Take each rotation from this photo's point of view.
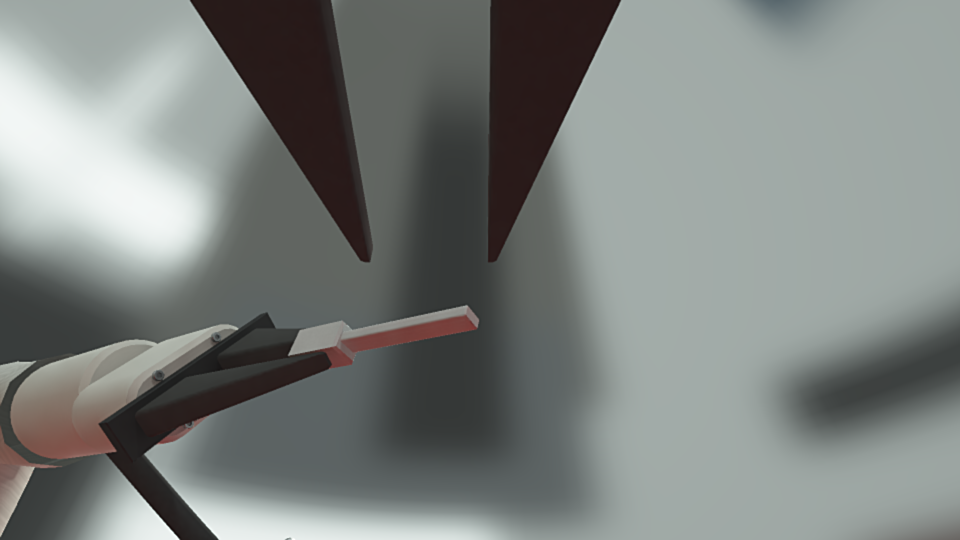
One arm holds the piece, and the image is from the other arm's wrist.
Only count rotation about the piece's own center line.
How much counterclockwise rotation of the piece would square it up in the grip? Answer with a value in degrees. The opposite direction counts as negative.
-25
